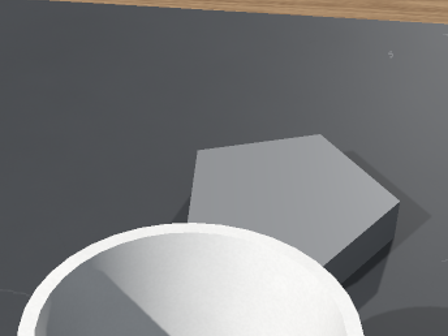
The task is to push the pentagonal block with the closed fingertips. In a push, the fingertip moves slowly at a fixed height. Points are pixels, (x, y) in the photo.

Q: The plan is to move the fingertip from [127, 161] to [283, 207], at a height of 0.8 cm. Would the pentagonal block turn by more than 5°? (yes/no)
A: yes
